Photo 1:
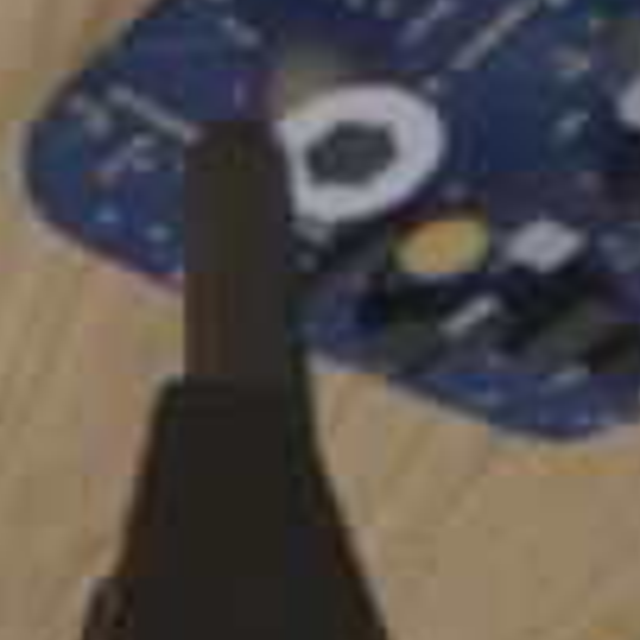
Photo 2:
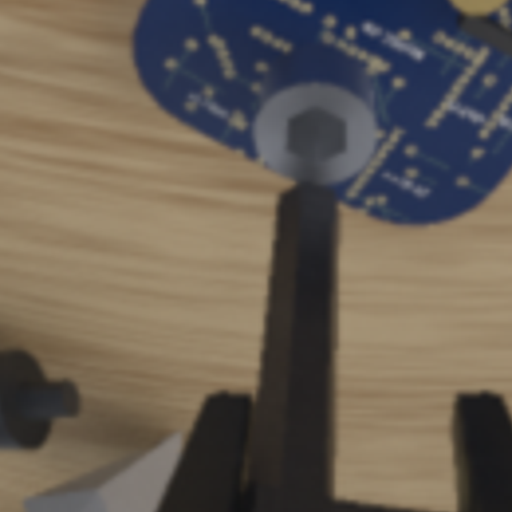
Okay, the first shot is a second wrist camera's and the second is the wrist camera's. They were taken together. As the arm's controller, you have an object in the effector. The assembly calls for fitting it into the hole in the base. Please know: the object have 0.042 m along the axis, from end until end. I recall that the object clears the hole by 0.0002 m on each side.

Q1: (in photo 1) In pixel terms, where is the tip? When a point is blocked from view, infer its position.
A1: (237, 148)
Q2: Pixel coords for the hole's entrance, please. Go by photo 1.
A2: (350, 155)
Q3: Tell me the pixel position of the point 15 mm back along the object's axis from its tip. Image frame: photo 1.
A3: (245, 319)
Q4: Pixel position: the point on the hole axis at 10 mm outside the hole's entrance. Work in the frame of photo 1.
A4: (383, 264)
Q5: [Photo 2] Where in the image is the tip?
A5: (309, 200)
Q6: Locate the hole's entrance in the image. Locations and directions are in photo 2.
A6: (315, 136)
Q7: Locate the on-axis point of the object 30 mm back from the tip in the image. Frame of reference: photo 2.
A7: (294, 439)
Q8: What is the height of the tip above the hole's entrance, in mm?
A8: 0.5 mm
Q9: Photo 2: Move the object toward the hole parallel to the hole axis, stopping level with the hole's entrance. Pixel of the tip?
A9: (309, 198)
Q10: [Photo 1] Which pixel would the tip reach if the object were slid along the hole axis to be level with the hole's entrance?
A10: (236, 143)
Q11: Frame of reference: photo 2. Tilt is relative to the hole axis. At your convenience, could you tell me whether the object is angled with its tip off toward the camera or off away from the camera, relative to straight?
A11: Toward
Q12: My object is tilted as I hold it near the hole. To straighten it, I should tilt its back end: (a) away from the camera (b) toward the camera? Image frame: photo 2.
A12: b
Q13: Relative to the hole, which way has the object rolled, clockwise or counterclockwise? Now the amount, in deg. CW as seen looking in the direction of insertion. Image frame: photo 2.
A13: counterclockwise, 11 degrees
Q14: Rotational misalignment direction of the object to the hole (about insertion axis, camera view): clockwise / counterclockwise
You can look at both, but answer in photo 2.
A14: counterclockwise
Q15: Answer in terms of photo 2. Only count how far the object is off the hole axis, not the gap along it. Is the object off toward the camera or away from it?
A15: away
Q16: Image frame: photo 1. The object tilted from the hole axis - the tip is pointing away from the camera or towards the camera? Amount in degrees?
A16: away, 4 degrees
